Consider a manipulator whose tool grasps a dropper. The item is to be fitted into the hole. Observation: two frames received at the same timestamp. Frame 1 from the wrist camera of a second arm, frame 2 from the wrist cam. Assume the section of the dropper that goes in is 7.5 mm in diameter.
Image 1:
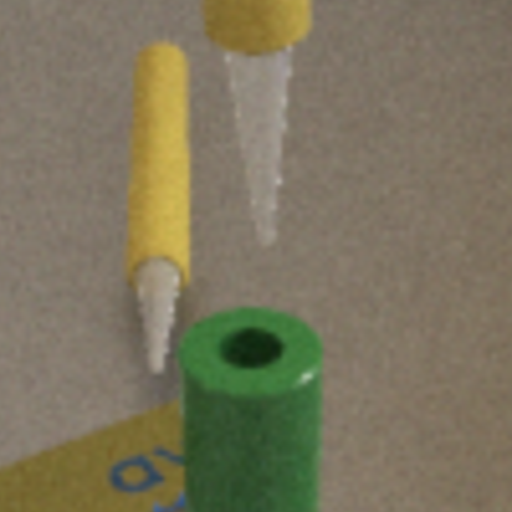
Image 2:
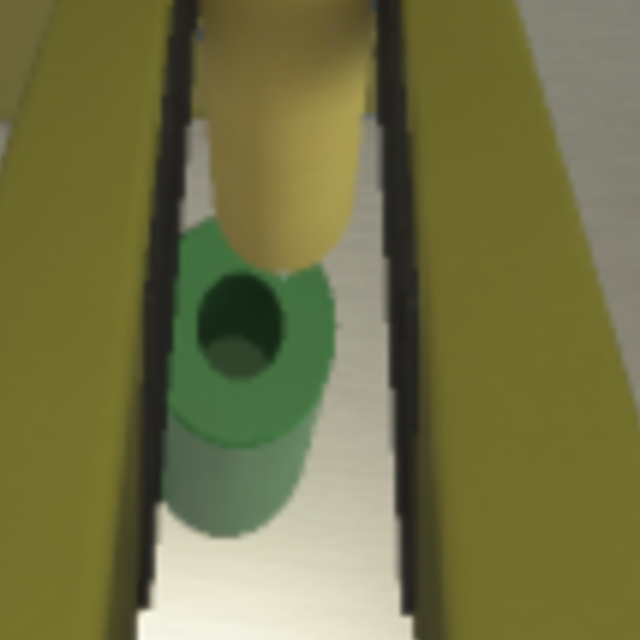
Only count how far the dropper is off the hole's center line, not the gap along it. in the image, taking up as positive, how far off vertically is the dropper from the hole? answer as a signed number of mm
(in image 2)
+1.7 mm
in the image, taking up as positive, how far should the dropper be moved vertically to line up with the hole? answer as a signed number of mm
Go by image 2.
-1.7 mm
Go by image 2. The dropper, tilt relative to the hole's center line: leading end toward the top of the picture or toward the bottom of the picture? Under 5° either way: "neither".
neither
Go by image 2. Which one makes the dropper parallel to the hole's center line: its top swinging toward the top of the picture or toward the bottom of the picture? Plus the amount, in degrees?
Up, 1°
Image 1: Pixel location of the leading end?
(265, 241)
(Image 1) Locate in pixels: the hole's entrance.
(250, 348)
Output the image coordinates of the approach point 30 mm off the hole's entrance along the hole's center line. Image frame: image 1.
(247, 130)
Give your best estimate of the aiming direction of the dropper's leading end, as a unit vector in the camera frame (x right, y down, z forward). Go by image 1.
[0.03, 0.75, 0.66]
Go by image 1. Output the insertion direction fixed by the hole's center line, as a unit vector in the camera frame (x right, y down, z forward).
[0.00, 0.77, 0.64]
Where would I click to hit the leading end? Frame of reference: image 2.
(281, 267)
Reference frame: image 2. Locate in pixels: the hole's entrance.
(240, 325)
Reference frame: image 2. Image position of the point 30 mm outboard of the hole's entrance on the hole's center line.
(250, 244)
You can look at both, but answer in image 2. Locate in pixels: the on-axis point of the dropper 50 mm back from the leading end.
(284, 109)
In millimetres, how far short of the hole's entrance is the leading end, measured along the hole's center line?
13.3 mm
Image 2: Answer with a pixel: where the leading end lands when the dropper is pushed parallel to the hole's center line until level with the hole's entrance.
(275, 302)
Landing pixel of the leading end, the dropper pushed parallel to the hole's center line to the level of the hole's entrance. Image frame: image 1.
(266, 332)
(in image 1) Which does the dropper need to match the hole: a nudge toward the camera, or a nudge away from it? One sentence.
It needs a nudge toward the camera.
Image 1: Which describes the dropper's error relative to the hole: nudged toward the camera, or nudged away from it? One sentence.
It's nudged away from the camera.
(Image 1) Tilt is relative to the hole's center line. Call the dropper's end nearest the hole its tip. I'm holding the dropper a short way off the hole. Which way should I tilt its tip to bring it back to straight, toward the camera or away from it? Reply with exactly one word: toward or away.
toward
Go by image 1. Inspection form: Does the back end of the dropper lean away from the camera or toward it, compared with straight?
The back end leans 2° toward the camera.
